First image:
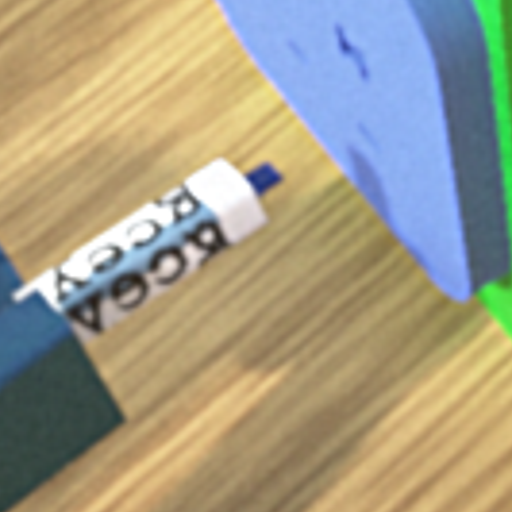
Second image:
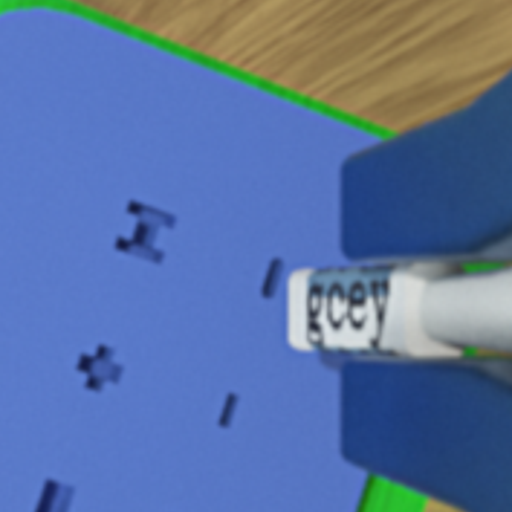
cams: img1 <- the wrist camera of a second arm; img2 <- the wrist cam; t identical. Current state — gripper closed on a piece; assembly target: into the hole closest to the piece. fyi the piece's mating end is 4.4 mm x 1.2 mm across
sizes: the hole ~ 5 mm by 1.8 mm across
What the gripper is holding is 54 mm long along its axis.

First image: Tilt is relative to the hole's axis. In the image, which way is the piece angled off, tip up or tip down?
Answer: Tip up
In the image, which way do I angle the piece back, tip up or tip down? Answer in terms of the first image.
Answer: Tip down
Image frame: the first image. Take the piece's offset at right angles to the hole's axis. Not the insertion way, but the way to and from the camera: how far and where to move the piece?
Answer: 2 mm closer to the camera
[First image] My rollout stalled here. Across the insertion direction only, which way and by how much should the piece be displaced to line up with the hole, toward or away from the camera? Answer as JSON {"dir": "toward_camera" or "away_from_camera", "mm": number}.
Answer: {"dir": "toward_camera", "mm": 2}
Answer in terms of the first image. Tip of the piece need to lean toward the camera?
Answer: Yes
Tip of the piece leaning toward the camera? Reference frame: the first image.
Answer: No
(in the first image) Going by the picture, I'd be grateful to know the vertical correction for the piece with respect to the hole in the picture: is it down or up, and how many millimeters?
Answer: Down, 2 mm
